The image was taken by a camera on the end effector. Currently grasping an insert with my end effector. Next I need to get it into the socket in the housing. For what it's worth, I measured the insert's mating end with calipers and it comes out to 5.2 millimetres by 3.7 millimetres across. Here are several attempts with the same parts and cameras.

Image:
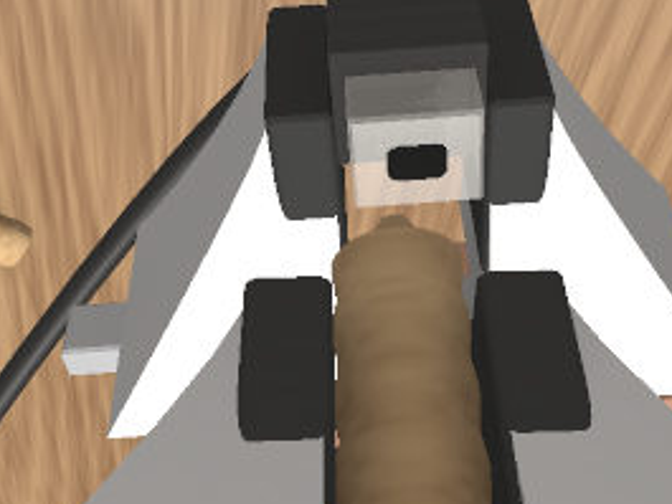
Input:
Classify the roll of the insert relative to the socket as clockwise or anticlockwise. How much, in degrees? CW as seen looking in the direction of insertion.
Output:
anticlockwise, 6 degrees
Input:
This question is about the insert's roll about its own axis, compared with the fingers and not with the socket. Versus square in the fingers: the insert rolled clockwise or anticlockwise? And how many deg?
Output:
anticlockwise, 9 degrees

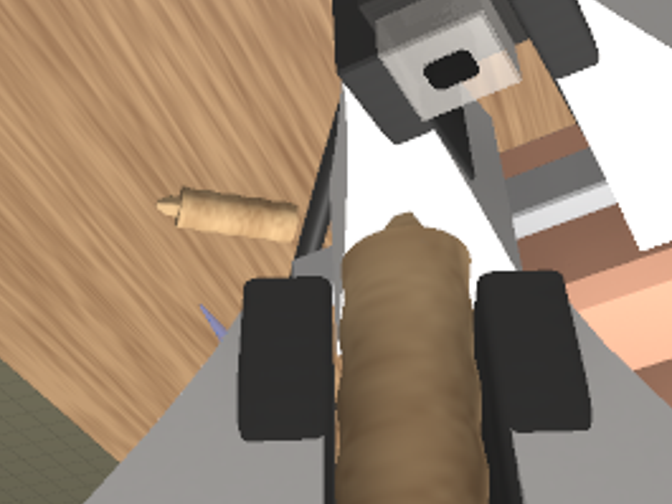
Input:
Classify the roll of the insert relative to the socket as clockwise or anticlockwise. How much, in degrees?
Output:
clockwise, 2 degrees
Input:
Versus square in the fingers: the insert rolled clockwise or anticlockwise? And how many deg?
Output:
anticlockwise, 26 degrees

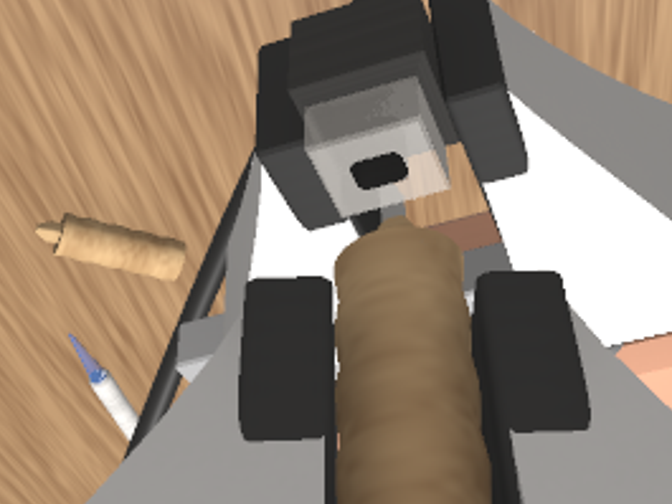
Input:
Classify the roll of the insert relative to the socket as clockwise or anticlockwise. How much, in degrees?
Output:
0 degrees
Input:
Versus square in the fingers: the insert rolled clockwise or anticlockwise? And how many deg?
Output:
anticlockwise, 19 degrees

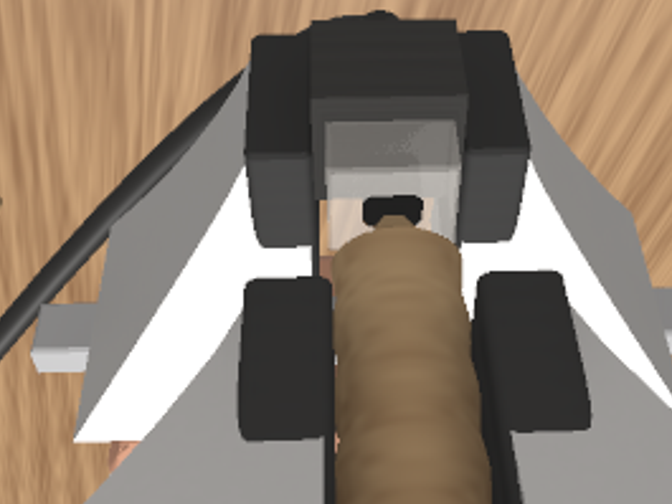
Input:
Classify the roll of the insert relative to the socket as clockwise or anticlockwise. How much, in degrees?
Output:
0 degrees
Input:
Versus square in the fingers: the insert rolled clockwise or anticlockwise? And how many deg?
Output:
0 degrees

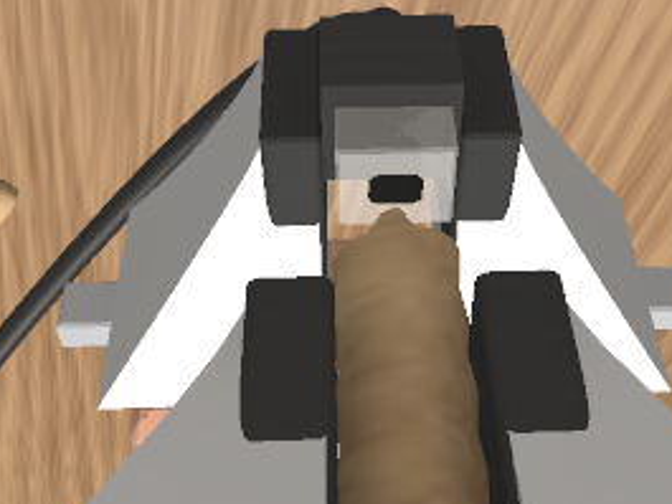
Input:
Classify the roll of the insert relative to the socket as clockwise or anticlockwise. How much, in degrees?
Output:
anticlockwise, 32 degrees
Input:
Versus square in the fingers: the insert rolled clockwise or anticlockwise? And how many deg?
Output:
anticlockwise, 32 degrees

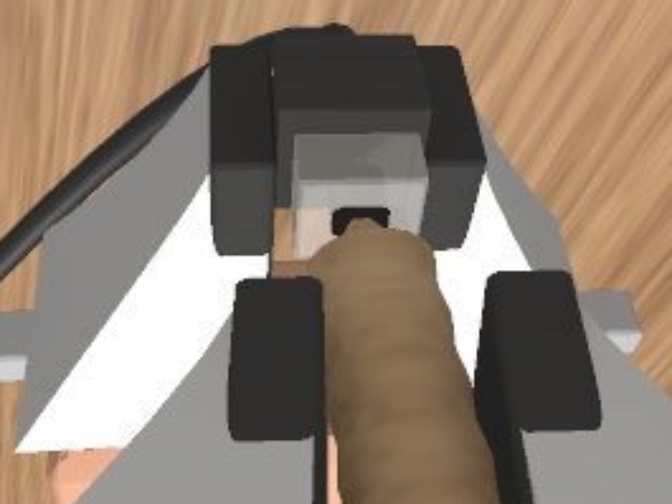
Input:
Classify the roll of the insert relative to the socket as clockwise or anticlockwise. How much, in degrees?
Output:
clockwise, 1 degree
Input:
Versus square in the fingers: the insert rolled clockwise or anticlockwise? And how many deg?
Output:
clockwise, 6 degrees

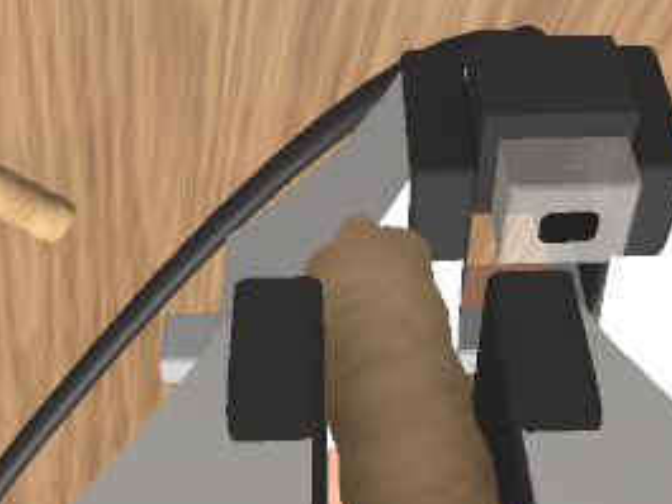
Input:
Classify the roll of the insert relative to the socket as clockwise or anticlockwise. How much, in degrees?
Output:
anticlockwise, 23 degrees
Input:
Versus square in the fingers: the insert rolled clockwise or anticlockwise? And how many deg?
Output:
anticlockwise, 23 degrees
